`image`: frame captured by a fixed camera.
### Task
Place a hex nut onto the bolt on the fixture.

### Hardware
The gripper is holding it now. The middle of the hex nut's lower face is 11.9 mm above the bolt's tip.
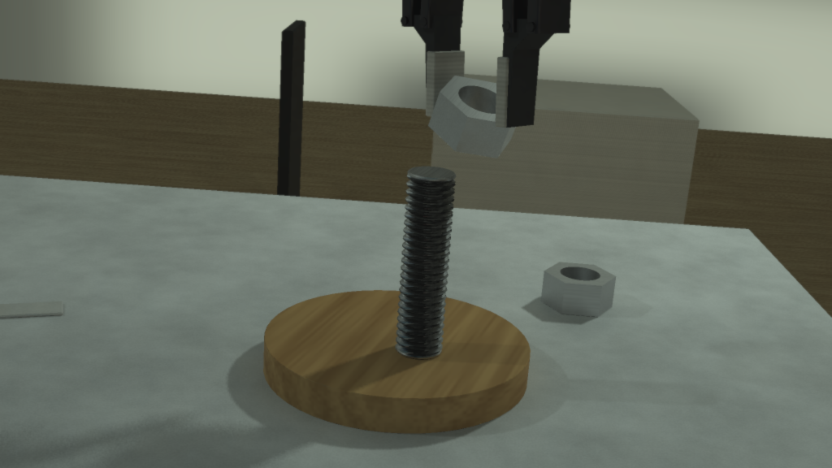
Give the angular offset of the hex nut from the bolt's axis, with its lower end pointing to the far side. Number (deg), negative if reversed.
18.7
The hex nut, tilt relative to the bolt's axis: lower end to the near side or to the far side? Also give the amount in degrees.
18.7 degrees to the far side
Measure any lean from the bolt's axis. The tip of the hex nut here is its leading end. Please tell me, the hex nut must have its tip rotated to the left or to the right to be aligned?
To the right.
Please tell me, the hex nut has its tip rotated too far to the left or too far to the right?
Too far to the left.
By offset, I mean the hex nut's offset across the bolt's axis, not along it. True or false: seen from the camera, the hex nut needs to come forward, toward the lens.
True
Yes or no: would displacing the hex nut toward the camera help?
Yes
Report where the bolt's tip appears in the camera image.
[431, 171]
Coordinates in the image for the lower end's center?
[469, 133]
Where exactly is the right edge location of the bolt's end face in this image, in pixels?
[454, 173]
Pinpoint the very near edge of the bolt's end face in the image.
[431, 177]
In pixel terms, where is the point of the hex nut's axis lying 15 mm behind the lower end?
[478, 108]
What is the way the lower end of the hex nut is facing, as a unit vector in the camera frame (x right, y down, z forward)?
[-0.27, 0.76, 0.59]
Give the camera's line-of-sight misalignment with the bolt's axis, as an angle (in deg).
75.8
